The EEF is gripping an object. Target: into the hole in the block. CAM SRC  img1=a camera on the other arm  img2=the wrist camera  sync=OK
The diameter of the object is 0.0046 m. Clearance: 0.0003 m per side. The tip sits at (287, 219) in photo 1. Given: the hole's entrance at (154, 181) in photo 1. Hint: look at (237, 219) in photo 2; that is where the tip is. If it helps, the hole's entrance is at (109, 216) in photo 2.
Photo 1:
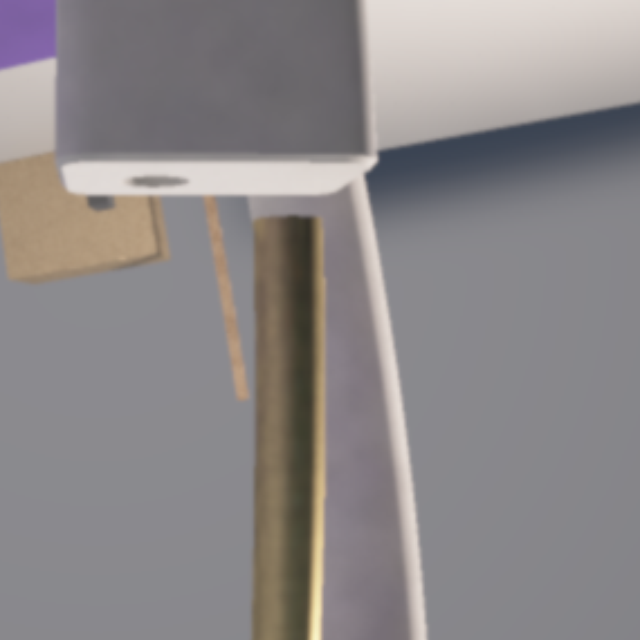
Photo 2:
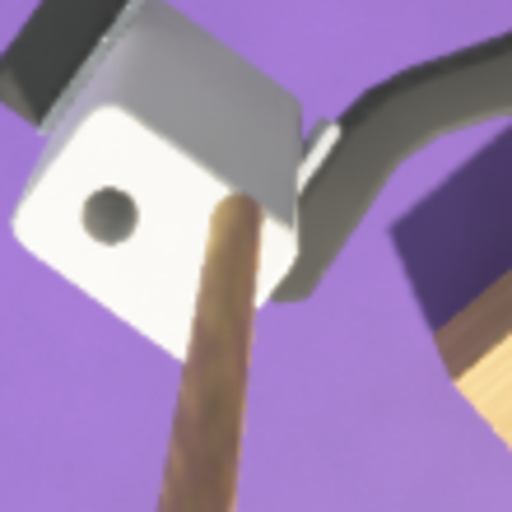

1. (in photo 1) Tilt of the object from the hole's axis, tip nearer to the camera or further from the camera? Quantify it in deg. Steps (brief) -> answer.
Tip at (287, 219)
20 mm back along its center line: (288, 524)
If it were straight, that would be at (288, 524)
The difference has a component of 0.0 px nearer to the camera
At about 3.14 px/mm, that's 0.0 / 3.14 = 0.0 mm
Its rear end leans asin(0.0 / 20) = 0° that way
Final answer: 0 degrees
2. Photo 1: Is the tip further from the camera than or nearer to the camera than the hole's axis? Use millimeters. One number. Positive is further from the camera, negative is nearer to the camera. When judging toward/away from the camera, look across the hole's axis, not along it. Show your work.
Photo 1: tip at (287, 219), hole at (154, 181)
Photo 2: tip at (237, 219), hole at (109, 216)
Let g be the gap along the axis, d the offset away from photo 1's camera, and s the offset to the right in photo 1
s ≈ 9.1 mm
In photo 1 it looks 2.5 mm out along the axis: 0.99 g + 0.16 d - 0.01 s = 2.5
In photo 2 it looks -3.0 mm out along the axis: 0.33 g + 0.93 d + 0.19 s = -3.0
Solving: g = 3.6 mm, d = -6.4 mm
Final answer: -6.4
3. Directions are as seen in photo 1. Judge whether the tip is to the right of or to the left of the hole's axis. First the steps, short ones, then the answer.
Tip at (287, 219), hole at (154, 181)
Gap along the axis ≈ 3.7 mm
Pushed straight in, it lands at (286, 164)
Its miss has a component of 131.9 px to the right
Scale that way ≈ 14.41 px/mm
Offset = 131.9 / 14.41 = 9.2 mm
Final answer: Right
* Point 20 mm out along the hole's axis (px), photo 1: (155, 457)
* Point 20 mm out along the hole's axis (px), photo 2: (81, 301)
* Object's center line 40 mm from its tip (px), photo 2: (208, 420)
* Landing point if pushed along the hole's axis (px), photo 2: (239, 205)
